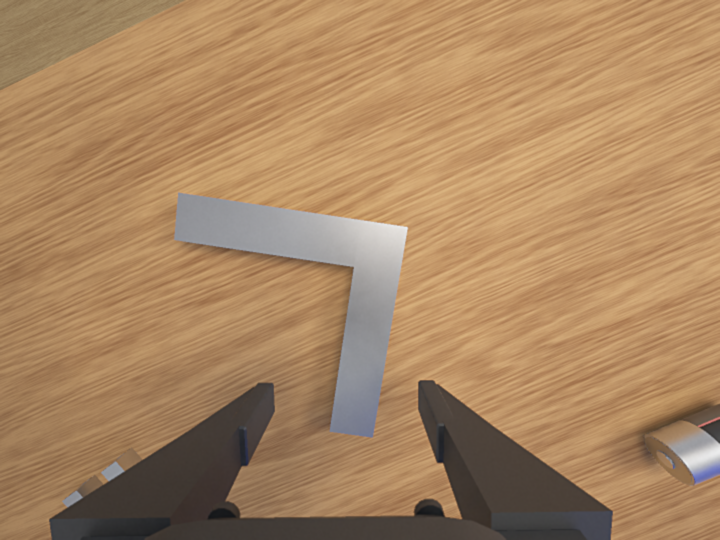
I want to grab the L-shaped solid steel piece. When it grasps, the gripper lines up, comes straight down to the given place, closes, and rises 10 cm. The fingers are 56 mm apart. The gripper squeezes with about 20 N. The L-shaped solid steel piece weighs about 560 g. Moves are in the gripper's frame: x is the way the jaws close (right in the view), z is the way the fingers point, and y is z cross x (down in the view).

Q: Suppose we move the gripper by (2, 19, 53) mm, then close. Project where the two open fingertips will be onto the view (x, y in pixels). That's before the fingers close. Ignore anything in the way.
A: (306, 377) and (401, 376)

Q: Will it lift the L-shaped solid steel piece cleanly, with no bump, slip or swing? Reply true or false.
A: false

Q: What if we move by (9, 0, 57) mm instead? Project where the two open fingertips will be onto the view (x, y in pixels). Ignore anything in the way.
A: (318, 344) and (412, 342)

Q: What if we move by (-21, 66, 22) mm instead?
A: (252, 498) and (365, 497)

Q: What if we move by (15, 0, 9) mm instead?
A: (316, 384) and (448, 382)

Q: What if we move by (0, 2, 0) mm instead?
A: (275, 402) and (417, 400)
